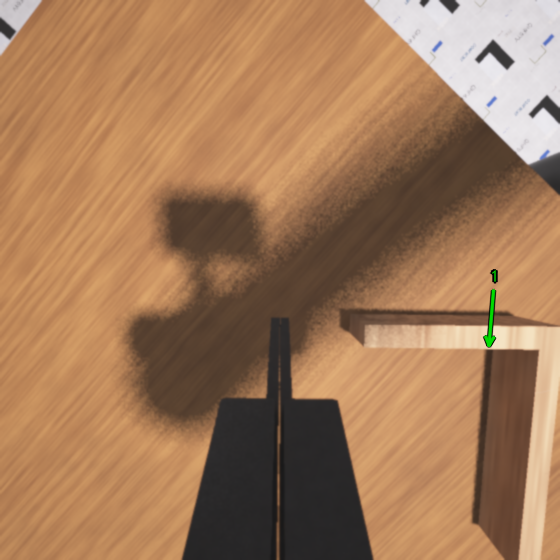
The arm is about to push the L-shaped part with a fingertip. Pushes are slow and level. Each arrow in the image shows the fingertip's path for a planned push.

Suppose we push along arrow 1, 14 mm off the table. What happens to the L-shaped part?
It slides along with almost no turn.
